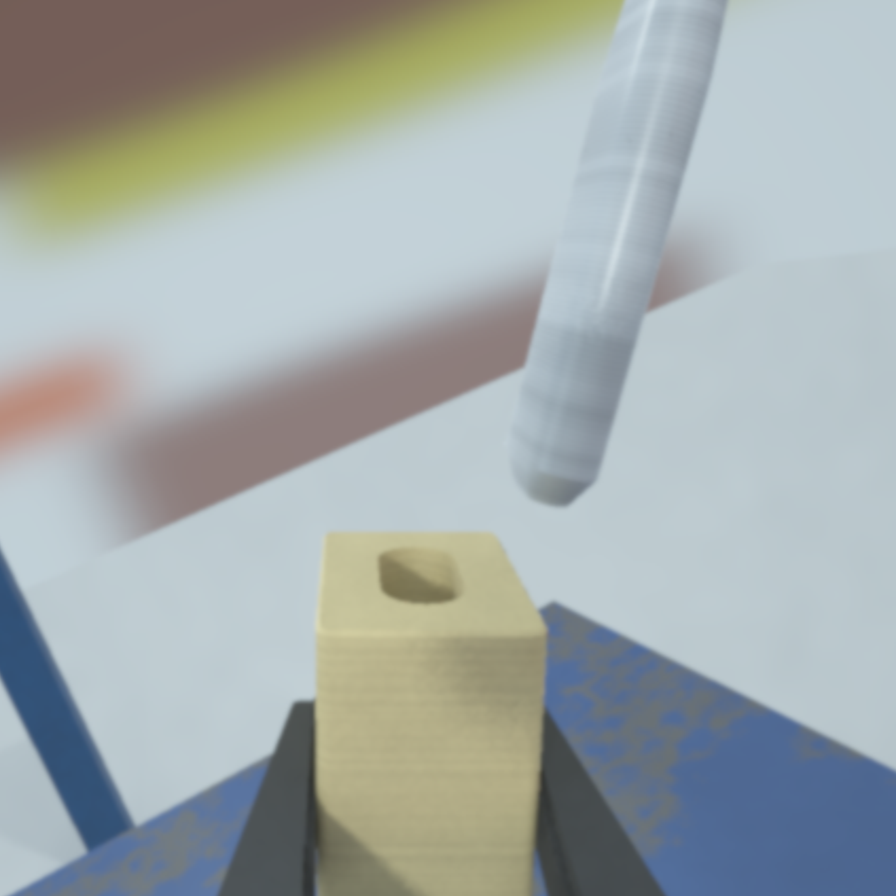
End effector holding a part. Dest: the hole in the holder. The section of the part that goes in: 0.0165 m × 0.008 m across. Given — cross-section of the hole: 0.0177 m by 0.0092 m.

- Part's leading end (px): (540,493)
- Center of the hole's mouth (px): (419,573)
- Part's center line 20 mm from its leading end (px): (586,321)
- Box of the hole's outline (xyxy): [377, 547, 465, 603]
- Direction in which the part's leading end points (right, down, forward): [-0.21, 0.96, 0.21]
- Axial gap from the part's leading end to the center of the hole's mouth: 8.3 mm
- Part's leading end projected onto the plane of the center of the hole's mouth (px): (536,562)
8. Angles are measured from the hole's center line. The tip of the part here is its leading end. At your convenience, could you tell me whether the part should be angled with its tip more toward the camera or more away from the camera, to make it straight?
Away
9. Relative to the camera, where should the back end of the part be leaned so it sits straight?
Toward the camera
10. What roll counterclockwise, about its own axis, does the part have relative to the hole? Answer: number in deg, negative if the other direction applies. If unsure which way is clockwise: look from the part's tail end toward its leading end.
3
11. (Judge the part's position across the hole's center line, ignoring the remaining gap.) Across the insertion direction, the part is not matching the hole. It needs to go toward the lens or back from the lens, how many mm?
Toward the lens, 5.7 mm.
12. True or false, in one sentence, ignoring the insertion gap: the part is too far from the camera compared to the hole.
True, it is too far from the camera.
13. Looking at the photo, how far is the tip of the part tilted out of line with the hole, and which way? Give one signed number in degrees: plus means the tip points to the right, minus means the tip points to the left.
-12°
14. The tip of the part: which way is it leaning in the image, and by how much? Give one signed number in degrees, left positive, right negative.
12°
